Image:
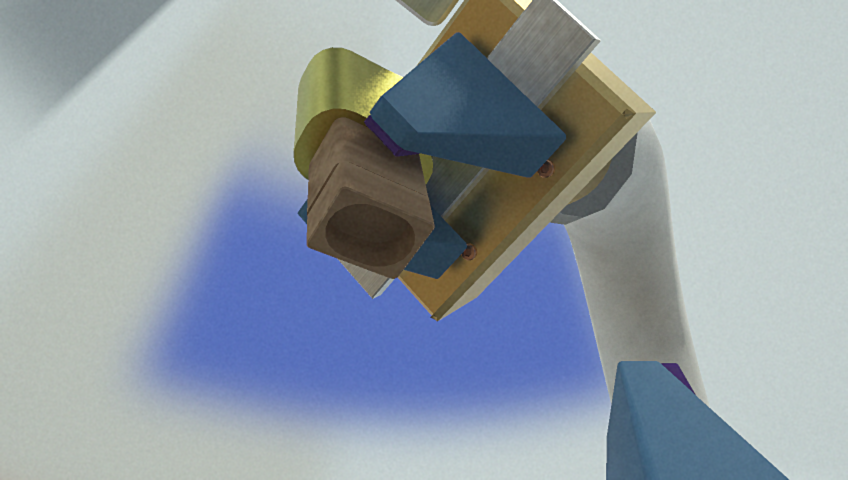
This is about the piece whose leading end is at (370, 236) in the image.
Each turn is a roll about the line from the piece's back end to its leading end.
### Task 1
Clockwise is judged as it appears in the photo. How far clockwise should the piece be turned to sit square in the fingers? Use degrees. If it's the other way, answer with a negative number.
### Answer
+4
